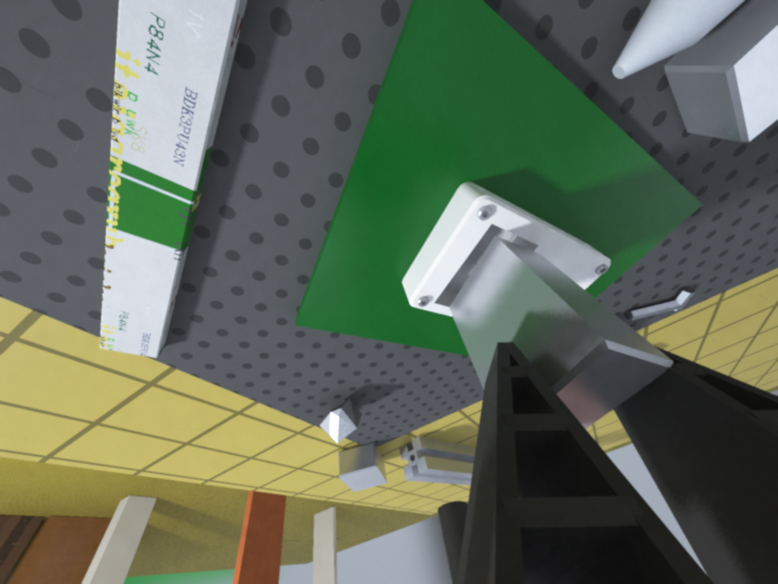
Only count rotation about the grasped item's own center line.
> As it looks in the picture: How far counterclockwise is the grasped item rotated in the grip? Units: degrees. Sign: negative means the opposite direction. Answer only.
-22

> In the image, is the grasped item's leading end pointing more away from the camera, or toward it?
away

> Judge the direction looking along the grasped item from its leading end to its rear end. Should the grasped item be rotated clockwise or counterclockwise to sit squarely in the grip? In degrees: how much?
clockwise, 22°

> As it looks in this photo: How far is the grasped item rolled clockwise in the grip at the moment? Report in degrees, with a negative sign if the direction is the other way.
22

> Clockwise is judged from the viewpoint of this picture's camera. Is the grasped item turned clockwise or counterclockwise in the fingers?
clockwise
